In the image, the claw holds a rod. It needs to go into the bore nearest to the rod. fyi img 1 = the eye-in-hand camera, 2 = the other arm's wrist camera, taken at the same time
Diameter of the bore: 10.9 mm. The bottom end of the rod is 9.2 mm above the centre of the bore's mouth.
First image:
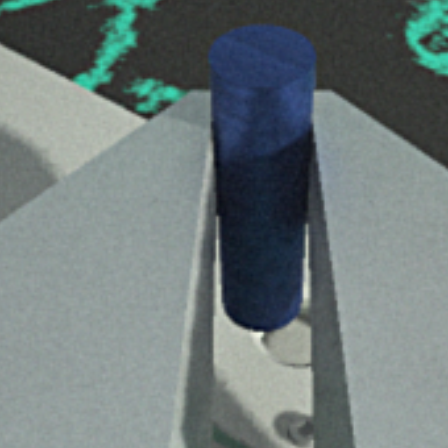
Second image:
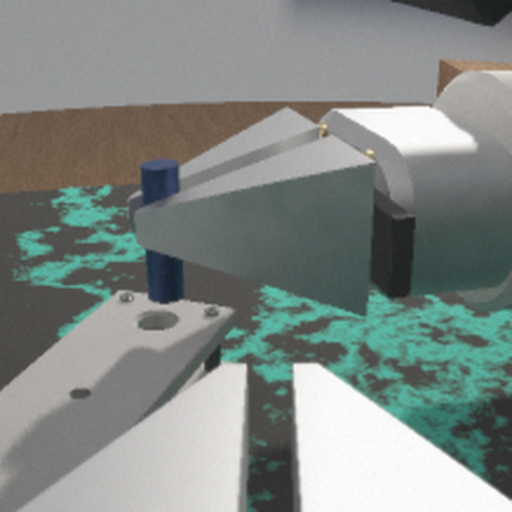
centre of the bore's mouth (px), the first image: (299, 325)
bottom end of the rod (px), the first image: (262, 299)
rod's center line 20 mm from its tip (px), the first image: (262, 184)
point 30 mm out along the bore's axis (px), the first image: (303, 166)
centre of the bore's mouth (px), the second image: (156, 320)
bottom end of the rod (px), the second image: (166, 296)
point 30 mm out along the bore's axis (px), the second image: (152, 219)
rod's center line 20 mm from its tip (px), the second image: (162, 226)
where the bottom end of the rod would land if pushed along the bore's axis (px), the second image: (167, 326)
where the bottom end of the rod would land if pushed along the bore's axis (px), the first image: (263, 340)

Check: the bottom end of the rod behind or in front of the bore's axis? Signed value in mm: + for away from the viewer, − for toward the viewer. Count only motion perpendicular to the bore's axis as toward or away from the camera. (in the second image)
-4.4

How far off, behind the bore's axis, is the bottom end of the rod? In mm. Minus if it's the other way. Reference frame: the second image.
-4.4

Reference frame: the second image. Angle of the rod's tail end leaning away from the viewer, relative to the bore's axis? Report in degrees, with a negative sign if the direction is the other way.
1

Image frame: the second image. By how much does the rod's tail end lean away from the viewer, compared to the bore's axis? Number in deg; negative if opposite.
1

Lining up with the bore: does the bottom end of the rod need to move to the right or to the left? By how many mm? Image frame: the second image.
3.1 mm left

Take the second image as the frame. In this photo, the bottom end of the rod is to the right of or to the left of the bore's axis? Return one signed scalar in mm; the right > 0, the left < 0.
3.1
